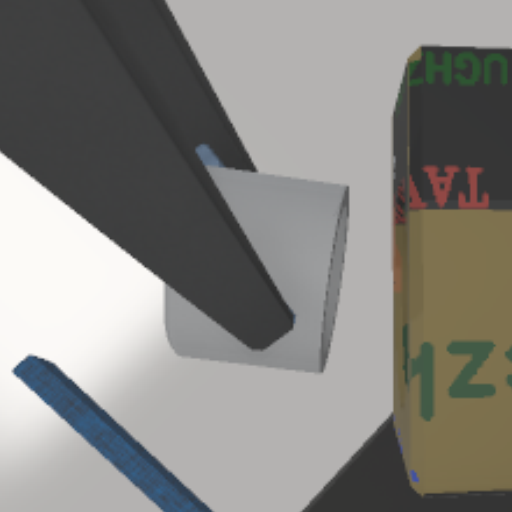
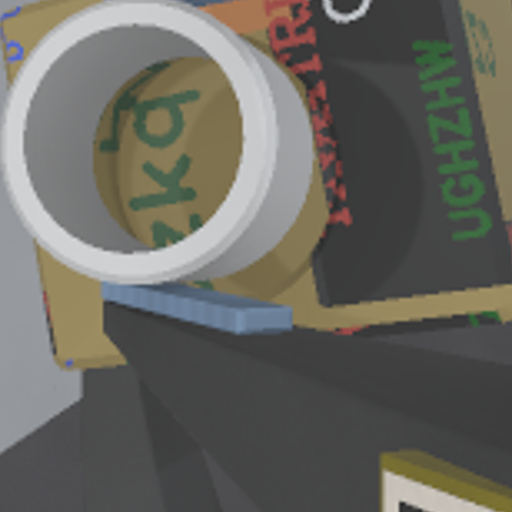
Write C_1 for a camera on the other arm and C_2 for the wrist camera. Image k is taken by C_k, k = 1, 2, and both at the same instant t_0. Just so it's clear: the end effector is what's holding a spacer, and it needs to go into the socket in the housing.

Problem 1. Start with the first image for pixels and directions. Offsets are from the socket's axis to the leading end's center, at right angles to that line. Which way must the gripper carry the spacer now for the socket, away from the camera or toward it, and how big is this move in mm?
Toward the camera, 1.7 mm.

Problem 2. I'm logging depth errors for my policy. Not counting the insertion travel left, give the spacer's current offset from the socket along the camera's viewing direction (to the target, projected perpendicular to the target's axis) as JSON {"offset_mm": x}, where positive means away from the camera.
{"offset_mm": 1.7}

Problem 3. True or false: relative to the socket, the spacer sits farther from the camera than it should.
True

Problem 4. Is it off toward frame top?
Yes

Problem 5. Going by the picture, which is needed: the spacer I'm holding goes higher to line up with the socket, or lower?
lower

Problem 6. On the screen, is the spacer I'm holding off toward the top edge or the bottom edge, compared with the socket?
top

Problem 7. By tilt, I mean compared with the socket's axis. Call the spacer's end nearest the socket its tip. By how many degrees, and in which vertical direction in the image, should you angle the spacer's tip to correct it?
8° up

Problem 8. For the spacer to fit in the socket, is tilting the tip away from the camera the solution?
Yes

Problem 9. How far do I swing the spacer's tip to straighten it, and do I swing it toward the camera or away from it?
3°, away from the camera

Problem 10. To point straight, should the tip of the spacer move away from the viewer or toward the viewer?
away
